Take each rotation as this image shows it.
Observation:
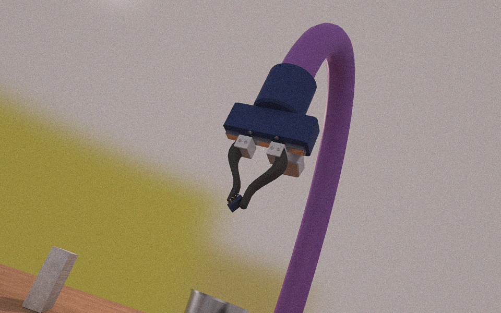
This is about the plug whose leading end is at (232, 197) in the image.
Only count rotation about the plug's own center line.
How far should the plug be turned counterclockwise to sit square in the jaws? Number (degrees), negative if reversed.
32
